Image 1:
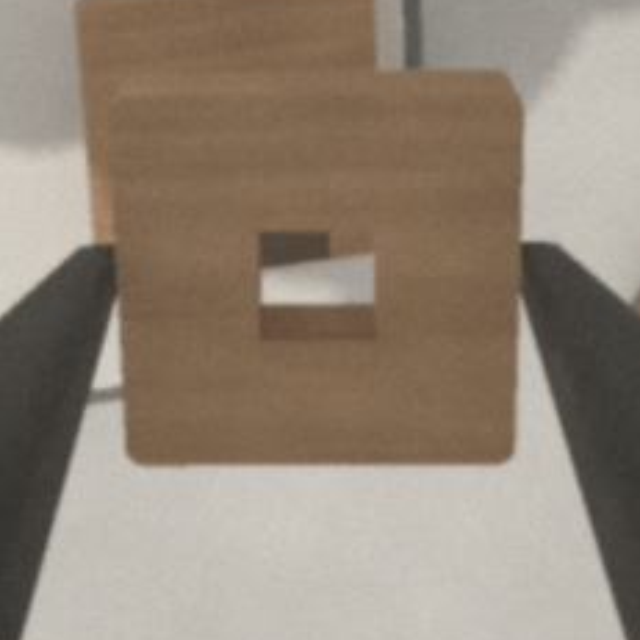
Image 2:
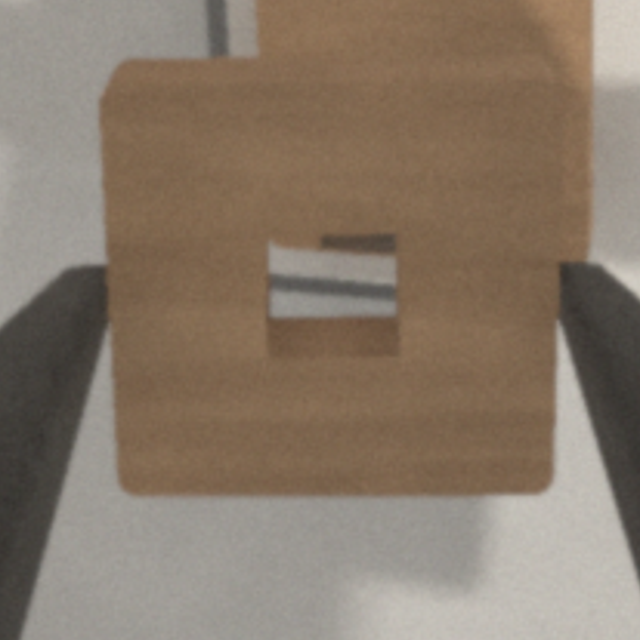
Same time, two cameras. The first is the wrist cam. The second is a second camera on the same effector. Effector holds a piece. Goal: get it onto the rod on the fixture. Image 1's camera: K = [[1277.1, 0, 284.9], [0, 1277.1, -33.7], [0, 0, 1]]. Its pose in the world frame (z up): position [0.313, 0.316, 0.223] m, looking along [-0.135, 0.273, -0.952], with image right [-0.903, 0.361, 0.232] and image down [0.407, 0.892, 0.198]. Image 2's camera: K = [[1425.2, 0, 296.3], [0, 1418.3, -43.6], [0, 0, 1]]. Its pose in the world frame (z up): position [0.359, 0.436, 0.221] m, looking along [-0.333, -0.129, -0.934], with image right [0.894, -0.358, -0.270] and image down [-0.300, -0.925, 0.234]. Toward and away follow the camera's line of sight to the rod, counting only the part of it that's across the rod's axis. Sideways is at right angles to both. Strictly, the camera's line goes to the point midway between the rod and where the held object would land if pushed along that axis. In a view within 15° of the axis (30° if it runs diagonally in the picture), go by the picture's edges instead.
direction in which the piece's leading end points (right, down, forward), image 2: [0.02, -0.22, 0.97]
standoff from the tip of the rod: 9 mm
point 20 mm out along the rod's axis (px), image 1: (337, 301)
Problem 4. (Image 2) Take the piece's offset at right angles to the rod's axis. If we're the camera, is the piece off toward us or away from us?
away from us
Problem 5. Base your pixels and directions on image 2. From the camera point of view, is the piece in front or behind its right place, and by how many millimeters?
Behind, 1 mm
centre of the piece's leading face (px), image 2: (332, 258)
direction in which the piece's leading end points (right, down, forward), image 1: [0.02, -0.22, 0.97]
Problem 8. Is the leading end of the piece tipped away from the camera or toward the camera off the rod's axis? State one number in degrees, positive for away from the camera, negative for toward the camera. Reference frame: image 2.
8
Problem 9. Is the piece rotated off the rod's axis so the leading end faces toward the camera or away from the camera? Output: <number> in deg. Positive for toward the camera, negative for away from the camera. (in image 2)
-8
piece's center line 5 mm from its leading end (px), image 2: (332, 279)
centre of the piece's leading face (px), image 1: (317, 251)
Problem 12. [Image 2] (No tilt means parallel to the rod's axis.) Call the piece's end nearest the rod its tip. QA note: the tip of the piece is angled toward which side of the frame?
Left
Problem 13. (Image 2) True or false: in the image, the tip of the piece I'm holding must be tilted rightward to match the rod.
True
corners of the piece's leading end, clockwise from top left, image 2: (110, 57), (550, 53), (541, 447), (129, 449)
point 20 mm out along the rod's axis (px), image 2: (311, 296)
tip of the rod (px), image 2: (358, 213)
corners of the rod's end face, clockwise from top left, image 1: (255, 199), (327, 189), (330, 258), (259, 268)
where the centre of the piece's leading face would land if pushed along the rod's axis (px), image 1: (298, 220)
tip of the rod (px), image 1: (293, 229)
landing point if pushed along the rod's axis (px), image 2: (353, 221)
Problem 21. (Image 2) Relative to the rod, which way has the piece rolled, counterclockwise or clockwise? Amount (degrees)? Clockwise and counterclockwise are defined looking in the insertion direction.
clockwise, 2°
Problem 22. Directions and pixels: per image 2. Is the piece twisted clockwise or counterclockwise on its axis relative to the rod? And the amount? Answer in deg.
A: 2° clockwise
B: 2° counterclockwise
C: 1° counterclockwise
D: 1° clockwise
A
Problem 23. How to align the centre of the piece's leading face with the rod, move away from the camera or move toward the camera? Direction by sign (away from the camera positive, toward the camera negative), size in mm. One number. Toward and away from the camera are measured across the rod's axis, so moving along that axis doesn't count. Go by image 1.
1
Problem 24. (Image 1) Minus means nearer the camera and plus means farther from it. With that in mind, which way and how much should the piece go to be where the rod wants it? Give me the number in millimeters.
+1 mm
